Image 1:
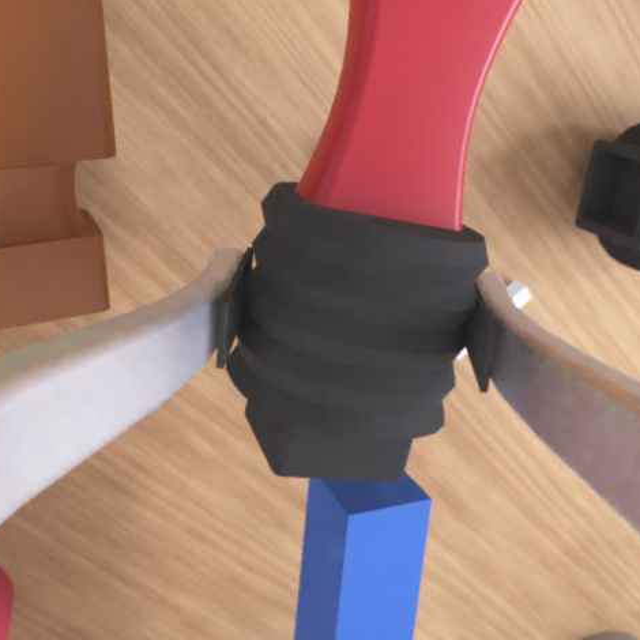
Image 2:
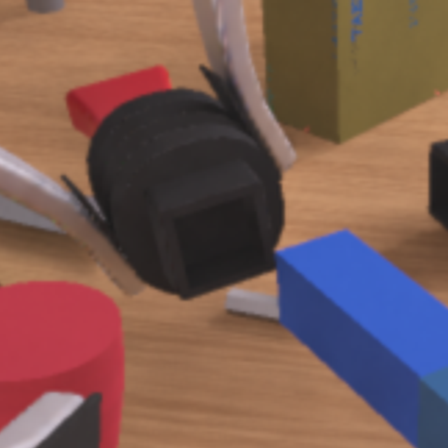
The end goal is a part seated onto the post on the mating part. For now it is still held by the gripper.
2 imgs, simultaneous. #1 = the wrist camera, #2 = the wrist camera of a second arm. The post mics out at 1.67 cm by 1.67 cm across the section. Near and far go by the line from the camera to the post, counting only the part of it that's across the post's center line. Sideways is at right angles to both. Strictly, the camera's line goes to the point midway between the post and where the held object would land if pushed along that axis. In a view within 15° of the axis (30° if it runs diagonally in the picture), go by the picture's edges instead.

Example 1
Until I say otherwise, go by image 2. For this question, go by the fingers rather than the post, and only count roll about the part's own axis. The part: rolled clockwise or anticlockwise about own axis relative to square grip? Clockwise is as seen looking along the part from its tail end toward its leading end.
anticlockwise
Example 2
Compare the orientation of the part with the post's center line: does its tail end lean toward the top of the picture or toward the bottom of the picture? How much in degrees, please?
up, 7 deg
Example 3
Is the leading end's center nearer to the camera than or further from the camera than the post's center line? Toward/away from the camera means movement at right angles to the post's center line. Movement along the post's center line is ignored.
nearer
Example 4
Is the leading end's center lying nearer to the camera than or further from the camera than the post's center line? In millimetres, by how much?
nearer, 13.4 mm
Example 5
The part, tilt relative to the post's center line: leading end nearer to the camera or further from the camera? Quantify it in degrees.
nearer, 5 deg
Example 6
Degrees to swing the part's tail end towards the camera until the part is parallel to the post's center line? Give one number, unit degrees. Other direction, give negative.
+5
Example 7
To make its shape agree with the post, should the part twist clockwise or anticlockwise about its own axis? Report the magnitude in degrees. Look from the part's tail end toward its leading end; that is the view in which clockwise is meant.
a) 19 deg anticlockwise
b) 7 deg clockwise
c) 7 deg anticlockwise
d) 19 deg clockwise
c
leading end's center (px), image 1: (320, 446)
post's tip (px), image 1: (369, 482)
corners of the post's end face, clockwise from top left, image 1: (310, 466), (387, 453), (431, 498), (348, 515)
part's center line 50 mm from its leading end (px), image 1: (393, 153)
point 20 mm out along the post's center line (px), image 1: (381, 382)
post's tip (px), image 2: (312, 275)
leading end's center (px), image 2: (221, 242)
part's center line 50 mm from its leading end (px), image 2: (151, 143)
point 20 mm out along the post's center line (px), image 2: (265, 235)
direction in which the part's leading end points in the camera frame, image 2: [0.44, 0.54, -0.72]
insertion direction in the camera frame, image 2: [0.58, 0.49, -0.65]
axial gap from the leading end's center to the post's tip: 12.8 mm
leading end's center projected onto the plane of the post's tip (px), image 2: (251, 269)
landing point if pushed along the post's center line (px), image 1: (313, 513)
